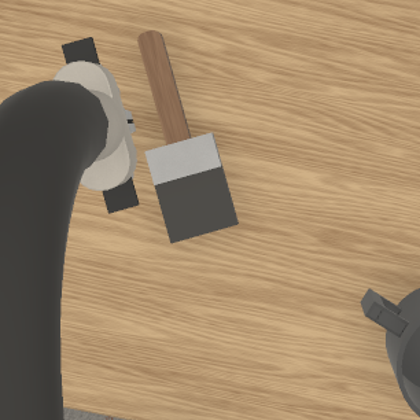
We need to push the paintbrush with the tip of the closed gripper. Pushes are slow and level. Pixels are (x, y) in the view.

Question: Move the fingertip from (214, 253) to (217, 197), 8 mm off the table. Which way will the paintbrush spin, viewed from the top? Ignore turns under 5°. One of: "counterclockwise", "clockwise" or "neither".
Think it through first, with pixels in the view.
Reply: In the view, it goes mostly up.
The center of mass is at (182, 152).
The push's line passes right of the center of mass.
Pushing up, right of the center of mass, turns it counterclockwise.
Answer: counterclockwise
